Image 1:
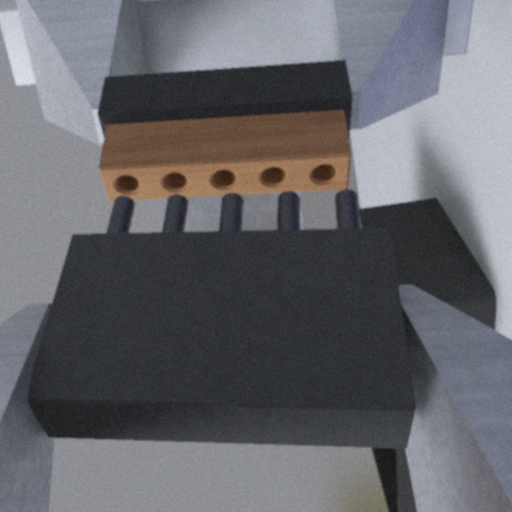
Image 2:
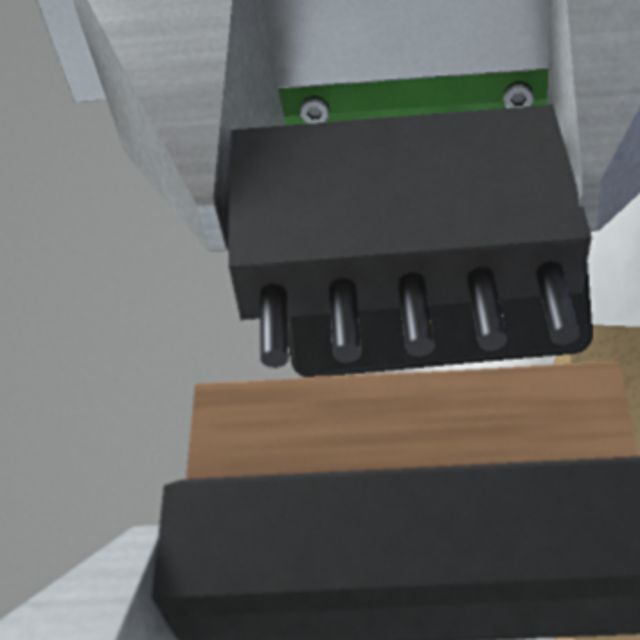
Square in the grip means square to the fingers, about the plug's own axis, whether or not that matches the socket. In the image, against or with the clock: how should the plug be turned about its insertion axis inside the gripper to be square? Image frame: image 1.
with the clock
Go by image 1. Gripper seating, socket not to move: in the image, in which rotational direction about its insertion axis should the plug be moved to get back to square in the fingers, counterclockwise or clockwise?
Clockwise
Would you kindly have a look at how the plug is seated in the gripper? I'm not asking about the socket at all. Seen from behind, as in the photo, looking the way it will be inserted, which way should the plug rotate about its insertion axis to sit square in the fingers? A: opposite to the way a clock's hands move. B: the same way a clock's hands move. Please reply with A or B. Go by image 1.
B
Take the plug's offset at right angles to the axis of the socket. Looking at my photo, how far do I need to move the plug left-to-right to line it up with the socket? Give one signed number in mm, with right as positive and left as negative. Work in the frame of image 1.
-1.3 mm
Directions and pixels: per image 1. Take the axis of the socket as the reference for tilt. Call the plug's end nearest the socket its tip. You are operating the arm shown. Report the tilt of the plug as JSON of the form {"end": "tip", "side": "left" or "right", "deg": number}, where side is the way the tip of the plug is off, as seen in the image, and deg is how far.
{"end": "tip", "side": "right", "deg": 3}
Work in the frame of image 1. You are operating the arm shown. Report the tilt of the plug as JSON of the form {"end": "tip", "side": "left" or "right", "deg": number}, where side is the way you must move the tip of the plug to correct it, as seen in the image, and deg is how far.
{"end": "tip", "side": "left", "deg": 3}
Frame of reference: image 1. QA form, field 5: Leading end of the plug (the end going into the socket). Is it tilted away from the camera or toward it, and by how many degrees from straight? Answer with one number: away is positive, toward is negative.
2°
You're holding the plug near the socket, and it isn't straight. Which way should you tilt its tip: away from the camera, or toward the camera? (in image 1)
toward
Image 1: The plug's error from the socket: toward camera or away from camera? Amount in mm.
Toward camera, 6.6 mm.
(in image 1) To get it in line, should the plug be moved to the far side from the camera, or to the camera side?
To the far side from the camera, 6.6 mm.
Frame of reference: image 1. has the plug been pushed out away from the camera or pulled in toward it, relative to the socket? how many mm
pulled in toward the camera, 6.6 mm
